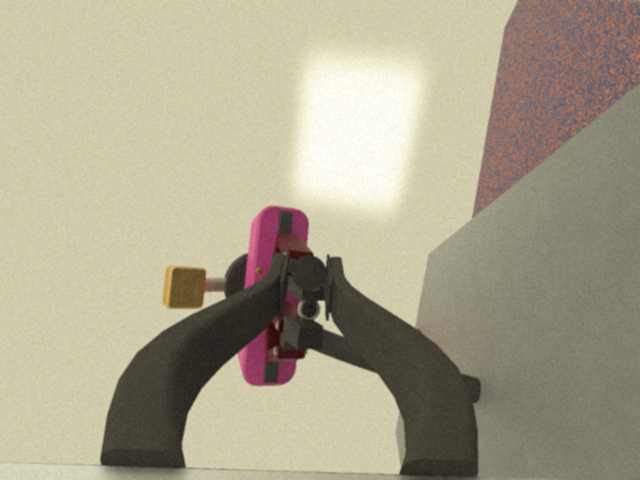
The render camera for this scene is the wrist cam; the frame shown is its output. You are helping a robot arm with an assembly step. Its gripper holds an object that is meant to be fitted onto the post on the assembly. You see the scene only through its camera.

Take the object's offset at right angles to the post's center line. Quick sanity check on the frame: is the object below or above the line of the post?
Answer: Above

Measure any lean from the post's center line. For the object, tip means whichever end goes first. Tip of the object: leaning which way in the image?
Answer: Right
